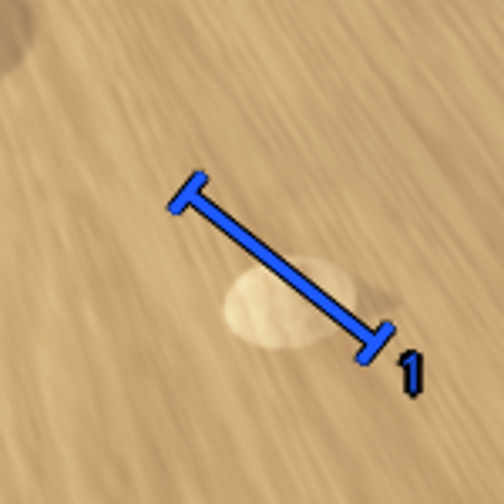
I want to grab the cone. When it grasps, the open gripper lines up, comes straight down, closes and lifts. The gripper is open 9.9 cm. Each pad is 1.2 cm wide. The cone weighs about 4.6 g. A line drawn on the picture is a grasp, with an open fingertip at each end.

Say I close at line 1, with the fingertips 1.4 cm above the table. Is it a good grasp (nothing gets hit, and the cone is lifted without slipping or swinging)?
No.
